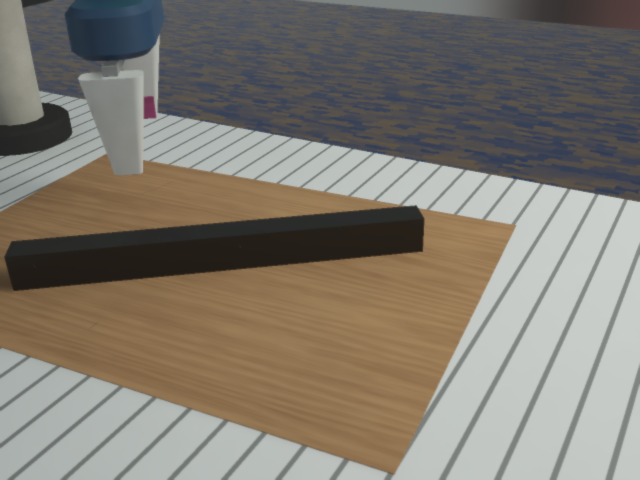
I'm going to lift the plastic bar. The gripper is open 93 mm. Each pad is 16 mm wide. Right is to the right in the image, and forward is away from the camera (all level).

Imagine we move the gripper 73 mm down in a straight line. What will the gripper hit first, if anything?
The plastic bar
